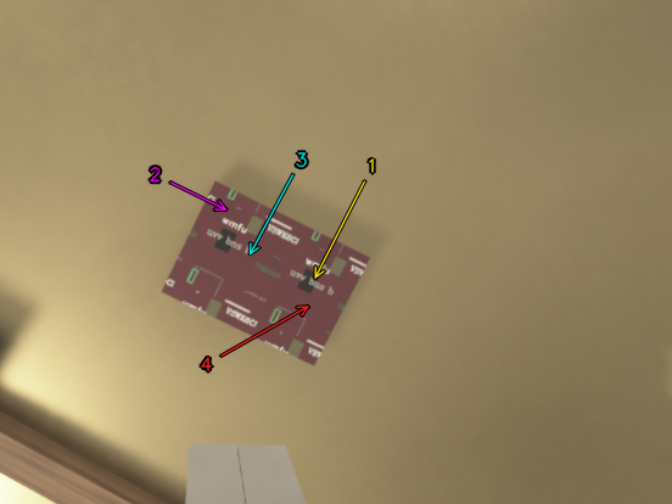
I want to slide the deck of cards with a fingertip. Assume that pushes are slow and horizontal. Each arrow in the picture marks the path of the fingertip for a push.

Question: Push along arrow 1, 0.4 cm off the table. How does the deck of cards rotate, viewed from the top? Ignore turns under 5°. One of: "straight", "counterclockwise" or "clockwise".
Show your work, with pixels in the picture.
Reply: The push goes from (364, 181) to (315, 277).
In the picture, it goes mostly down.
The center of mass is at (263, 273).
The push's line passes right of the center of mass.
Pushing down, right of the center of mass, turns it clockwise.
Answer: clockwise
